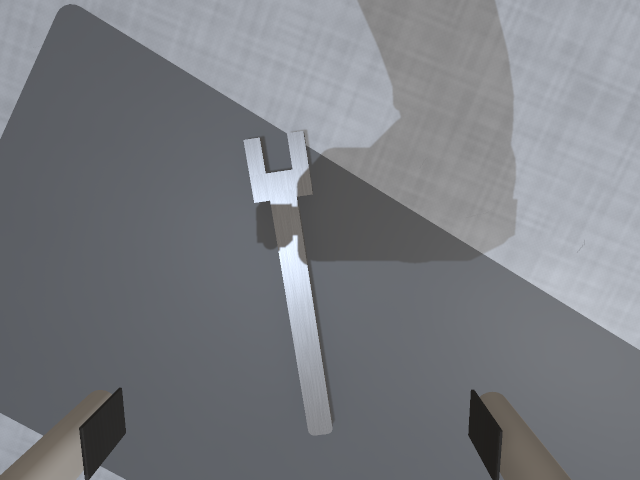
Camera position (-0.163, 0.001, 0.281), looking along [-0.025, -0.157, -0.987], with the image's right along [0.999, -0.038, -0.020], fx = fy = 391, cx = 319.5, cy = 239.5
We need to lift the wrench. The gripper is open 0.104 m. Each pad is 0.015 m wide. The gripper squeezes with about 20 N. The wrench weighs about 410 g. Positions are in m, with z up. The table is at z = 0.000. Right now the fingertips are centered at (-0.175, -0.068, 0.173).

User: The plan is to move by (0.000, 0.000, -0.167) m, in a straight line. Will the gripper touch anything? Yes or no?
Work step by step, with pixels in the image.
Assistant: Path of the gripper's tip: (295, 411) to (314, 275)
Height above the table: 0.173 m to 0.007 m
Nothing is in the way.
Answer: No
